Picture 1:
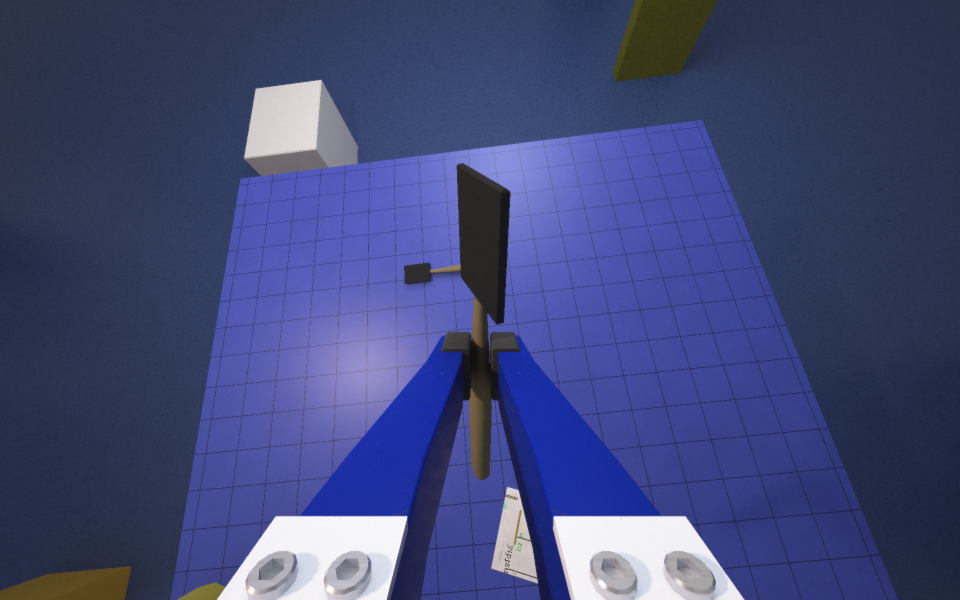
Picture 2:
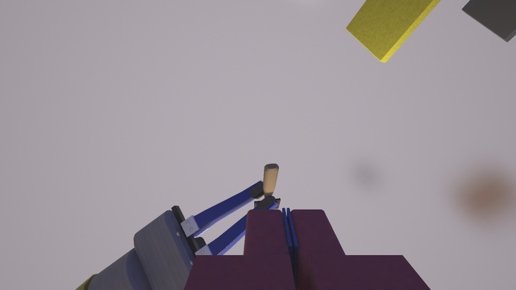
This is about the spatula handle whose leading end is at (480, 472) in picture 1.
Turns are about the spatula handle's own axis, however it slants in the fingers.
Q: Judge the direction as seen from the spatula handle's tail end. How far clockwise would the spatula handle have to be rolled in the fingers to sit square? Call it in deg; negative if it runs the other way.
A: 23
